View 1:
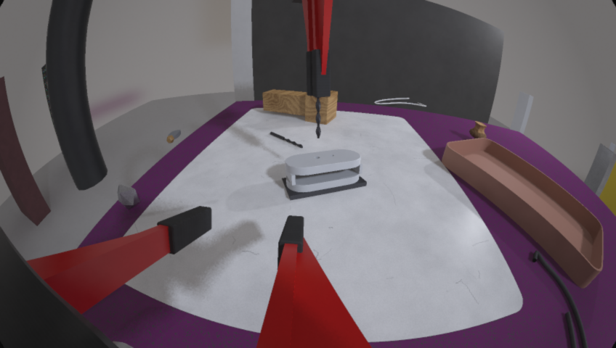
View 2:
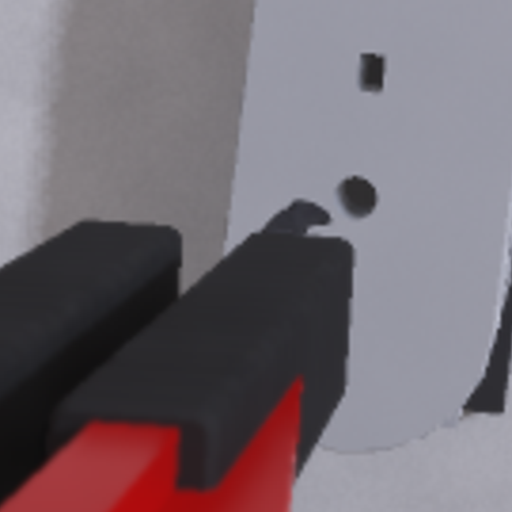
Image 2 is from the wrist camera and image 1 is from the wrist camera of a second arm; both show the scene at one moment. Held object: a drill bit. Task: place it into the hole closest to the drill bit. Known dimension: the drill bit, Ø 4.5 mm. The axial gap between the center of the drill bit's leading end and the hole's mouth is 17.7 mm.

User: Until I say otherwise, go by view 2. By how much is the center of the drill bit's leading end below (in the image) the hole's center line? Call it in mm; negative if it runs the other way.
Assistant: -2.0
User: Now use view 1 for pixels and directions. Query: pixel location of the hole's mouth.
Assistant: (317, 157)
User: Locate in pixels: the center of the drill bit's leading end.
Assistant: (318, 137)
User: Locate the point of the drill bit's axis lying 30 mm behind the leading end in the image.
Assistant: (318, 103)
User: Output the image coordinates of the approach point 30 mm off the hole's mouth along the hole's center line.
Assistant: (316, 124)
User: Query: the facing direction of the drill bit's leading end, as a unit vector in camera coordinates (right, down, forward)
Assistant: [0.02, 0.90, 0.43]
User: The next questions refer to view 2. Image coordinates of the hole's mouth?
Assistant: (355, 198)
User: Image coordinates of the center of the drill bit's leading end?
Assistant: (310, 212)
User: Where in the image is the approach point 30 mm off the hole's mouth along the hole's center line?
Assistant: (297, 262)
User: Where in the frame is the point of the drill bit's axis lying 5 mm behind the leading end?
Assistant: (300, 223)
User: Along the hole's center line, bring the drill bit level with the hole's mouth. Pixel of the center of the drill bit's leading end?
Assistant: (343, 180)
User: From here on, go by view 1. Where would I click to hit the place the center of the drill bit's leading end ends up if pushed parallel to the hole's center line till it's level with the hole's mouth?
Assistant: (318, 156)
